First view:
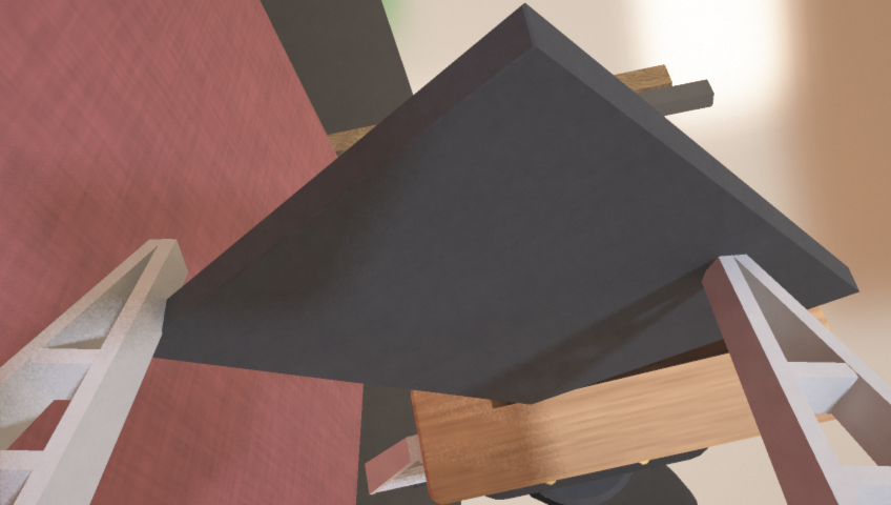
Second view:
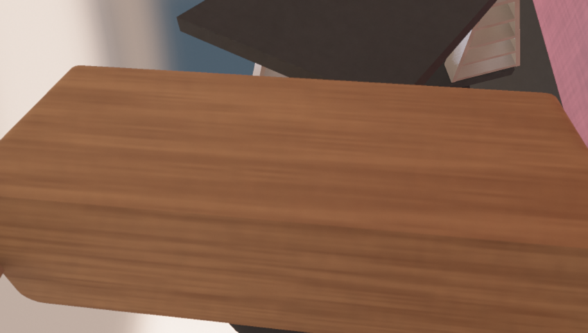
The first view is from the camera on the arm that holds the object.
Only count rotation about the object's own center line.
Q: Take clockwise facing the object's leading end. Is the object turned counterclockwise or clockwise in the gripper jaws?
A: clockwise

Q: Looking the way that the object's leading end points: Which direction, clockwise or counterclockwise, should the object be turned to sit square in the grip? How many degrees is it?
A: 12° clockwise

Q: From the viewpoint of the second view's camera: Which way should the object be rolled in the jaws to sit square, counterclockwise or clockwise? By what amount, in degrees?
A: 12° counterclockwise

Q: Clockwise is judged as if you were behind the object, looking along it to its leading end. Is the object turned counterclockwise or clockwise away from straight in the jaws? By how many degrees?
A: 12° counterclockwise
